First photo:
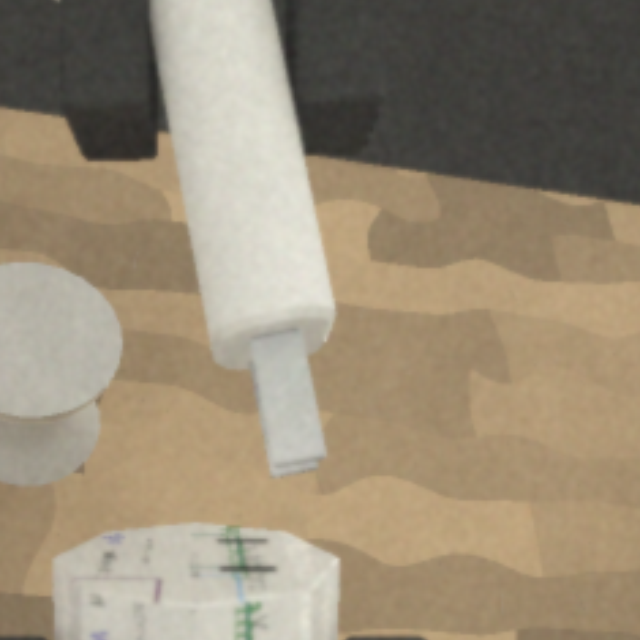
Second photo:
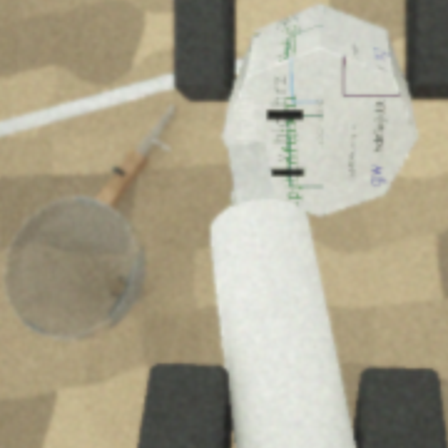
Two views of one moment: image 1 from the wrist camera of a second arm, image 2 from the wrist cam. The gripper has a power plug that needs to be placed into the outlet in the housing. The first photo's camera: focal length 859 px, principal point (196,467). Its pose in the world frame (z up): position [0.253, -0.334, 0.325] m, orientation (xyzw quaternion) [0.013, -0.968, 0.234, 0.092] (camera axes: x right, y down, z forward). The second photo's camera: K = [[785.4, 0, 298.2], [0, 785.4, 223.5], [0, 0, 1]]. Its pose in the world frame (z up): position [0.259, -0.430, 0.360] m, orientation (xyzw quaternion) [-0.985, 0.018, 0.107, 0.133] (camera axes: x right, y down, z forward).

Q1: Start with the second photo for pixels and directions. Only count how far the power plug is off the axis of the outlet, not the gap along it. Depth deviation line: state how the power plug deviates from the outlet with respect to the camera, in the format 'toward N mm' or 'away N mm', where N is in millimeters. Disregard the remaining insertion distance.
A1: toward 1.2 mm
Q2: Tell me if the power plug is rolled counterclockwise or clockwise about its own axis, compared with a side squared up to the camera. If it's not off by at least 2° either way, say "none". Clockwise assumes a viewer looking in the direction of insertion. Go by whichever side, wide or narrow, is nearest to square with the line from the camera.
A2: Clockwise
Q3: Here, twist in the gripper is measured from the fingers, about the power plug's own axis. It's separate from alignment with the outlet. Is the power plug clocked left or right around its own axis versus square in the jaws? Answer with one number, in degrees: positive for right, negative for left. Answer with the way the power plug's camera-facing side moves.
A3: 1
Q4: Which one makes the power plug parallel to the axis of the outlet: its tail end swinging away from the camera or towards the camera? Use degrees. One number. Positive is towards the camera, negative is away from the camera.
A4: 16
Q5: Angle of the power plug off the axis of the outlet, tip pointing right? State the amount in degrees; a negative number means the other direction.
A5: -13
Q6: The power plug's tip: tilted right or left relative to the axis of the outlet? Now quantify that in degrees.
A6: 13° left
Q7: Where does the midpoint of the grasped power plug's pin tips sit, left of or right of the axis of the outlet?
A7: Left
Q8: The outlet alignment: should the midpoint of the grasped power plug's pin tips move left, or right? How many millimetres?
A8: 6.6 mm right
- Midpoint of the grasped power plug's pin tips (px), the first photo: (297,469)
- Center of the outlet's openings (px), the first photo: (245,554)
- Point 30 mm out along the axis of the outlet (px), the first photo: (247,320)
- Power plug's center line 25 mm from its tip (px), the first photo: (260,279)
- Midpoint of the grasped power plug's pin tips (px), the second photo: (247,168)
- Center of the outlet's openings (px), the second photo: (285,144)
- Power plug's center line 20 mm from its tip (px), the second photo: (262,261)
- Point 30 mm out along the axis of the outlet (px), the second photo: (278,242)
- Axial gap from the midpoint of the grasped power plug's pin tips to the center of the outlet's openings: 11.6 mm
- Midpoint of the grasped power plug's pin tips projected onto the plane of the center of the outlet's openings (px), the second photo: (252,135)
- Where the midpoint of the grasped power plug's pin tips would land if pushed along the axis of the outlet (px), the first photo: (295,558)
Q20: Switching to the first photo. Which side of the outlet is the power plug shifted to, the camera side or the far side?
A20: The camera side, 1.5 mm.
